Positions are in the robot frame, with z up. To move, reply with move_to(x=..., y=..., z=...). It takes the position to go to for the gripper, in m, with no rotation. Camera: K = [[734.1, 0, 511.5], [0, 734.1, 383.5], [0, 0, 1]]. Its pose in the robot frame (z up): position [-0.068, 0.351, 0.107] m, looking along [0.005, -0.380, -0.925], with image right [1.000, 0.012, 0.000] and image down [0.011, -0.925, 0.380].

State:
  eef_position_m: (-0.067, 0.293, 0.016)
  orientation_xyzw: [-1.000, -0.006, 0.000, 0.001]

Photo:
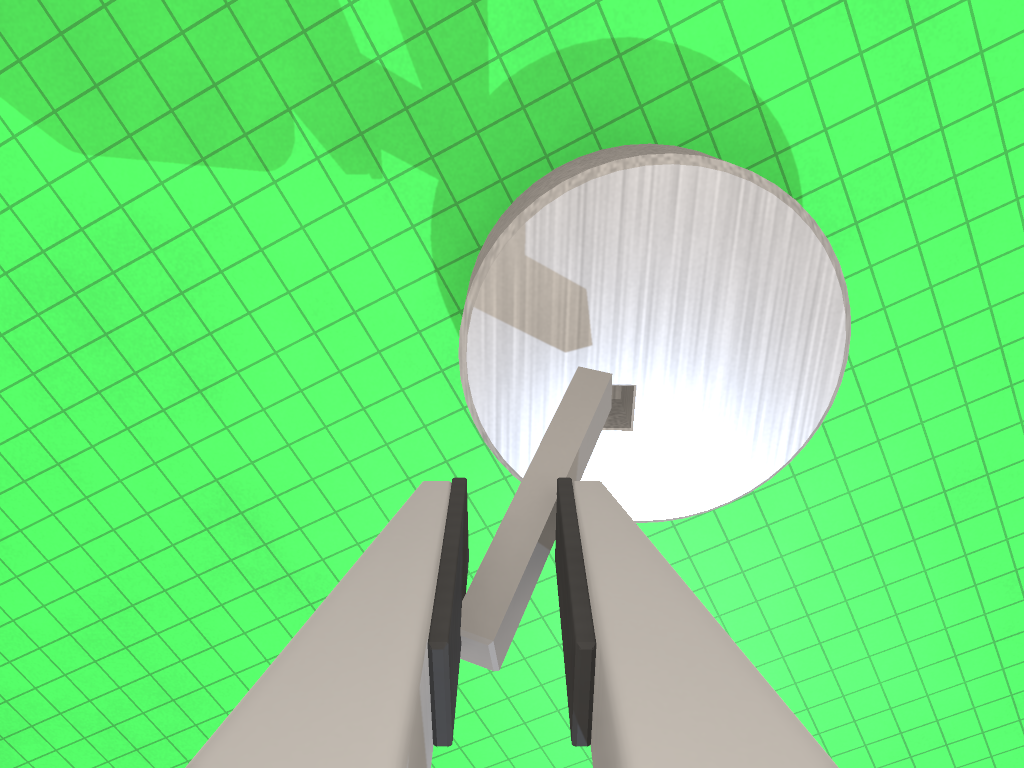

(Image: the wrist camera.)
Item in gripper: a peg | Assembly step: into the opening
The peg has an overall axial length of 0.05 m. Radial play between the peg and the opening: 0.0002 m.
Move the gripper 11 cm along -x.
move_to(x=-0.177, y=0.293, z=0.016)
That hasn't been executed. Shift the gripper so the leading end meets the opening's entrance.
move_to(x=-0.062, y=0.284, z=0.006)
